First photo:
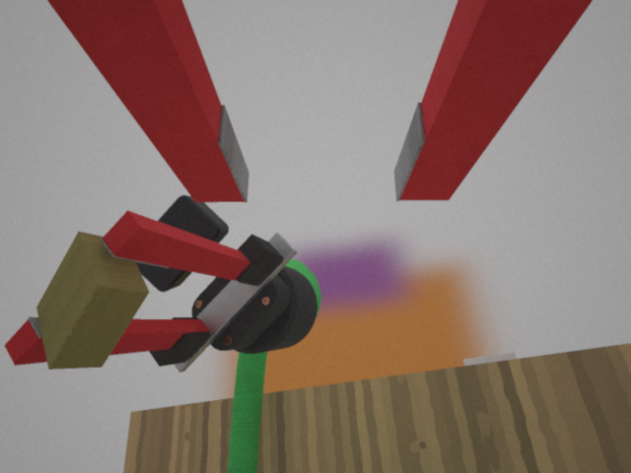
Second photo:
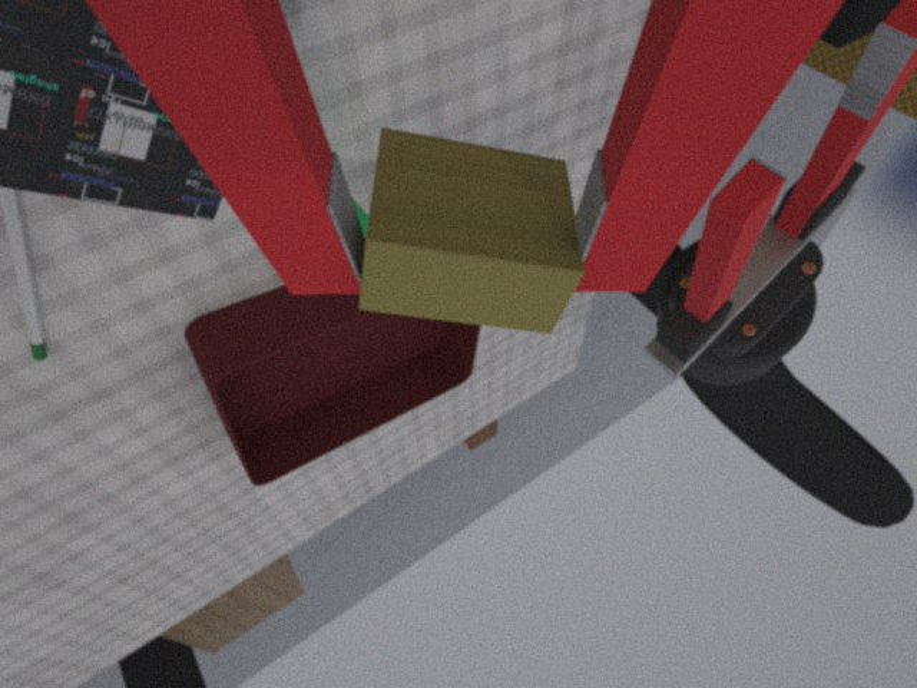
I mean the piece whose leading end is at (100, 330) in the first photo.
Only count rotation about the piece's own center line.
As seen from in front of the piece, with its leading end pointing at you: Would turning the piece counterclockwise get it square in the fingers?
No
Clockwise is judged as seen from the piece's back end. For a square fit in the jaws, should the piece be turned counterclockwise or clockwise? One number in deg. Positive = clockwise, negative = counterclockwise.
-12
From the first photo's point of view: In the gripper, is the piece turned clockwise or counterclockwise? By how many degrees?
12° counterclockwise
